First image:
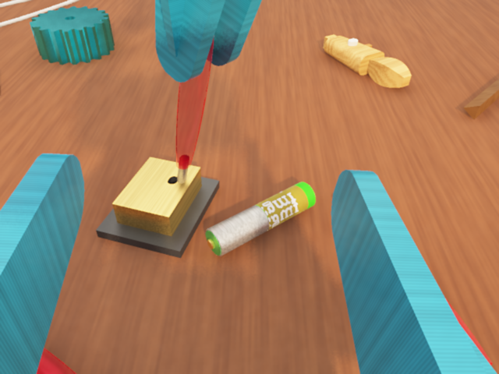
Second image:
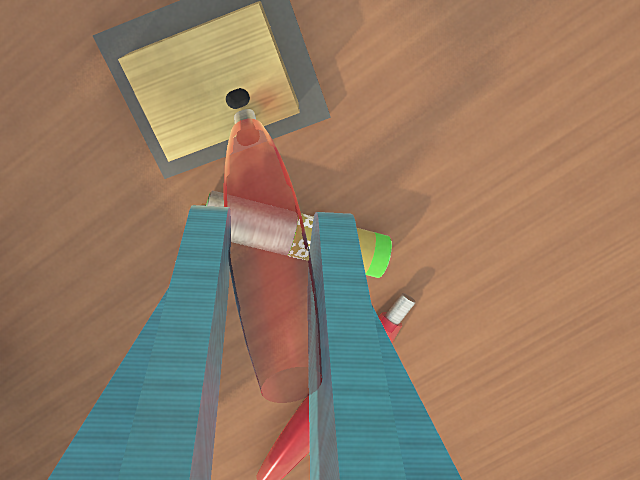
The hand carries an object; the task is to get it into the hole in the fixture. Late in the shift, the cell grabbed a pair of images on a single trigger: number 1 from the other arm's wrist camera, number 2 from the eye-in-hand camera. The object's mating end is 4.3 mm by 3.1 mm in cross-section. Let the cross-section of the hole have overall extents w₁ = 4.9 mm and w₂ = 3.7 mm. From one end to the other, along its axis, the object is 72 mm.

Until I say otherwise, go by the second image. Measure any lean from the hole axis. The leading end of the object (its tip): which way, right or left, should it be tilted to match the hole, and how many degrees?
Right, 7°
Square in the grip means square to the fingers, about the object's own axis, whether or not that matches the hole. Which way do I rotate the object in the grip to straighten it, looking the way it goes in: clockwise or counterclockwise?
clockwise
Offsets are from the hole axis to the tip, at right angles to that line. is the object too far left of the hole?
no
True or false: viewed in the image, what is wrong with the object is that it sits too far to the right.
True
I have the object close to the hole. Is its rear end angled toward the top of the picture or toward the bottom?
Bottom
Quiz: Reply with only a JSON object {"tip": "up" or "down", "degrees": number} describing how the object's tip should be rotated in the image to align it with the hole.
{"tip": "down", "degrees": 8}
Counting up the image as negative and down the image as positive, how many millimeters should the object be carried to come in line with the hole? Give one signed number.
-3.4 mm
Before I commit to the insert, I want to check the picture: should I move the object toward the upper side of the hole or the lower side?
Move it toward the upper side in the picture.
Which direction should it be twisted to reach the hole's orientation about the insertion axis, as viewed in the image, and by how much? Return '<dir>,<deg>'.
counterclockwise,4
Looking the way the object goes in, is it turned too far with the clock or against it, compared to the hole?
With it
